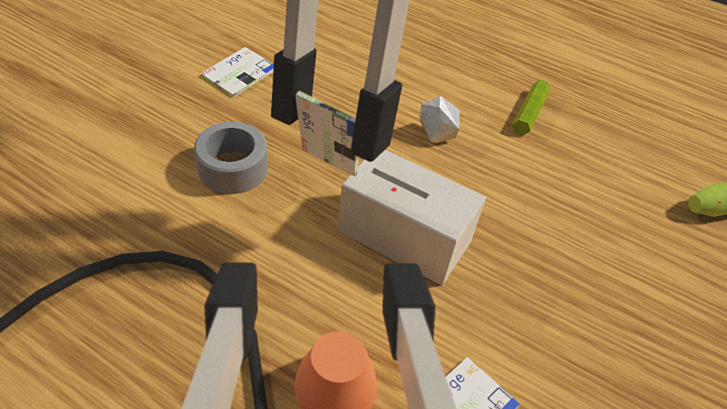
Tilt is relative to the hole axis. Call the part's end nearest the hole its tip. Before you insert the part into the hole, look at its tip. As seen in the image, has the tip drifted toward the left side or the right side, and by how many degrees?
The right side, 3 degrees
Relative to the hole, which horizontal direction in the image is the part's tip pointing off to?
Right
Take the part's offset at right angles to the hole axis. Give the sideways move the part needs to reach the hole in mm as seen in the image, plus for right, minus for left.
+28 mm
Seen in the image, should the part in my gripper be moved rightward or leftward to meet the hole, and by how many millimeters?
Rightward, 28 mm
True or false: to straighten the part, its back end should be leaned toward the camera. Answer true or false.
false
